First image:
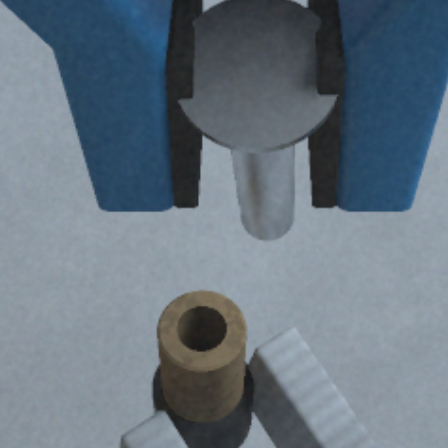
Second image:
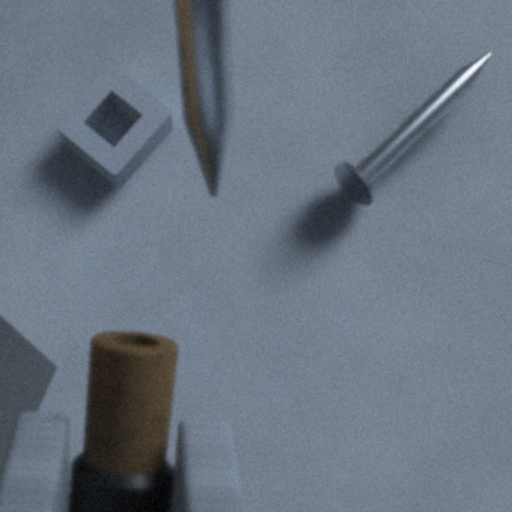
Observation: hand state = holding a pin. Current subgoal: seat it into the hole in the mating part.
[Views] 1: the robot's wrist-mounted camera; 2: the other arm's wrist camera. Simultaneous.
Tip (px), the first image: [269, 237]
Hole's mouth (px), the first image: [201, 328]
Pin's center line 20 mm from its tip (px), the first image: [265, 181]
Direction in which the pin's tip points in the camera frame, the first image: [0.03, 0.37, 0.93]
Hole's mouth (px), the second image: [135, 340]
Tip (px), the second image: [214, 195]
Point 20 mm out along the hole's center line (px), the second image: [149, 180]
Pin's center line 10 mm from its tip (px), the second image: [208, 106]
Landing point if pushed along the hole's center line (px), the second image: [195, 350]
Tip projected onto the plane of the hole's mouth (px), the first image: [263, 313]

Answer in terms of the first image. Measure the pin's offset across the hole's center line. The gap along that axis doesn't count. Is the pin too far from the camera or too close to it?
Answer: Too far from the camera, by 2.4 mm.

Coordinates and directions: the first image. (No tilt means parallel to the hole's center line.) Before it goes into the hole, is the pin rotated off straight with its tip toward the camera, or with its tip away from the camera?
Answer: It's rotated with its tip away from the camera.

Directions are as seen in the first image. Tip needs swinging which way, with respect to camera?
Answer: Toward the camera.

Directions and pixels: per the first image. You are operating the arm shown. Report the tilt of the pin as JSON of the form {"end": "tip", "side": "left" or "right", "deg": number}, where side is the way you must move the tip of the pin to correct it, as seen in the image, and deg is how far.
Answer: {"end": "tip", "side": "left", "deg": 3}
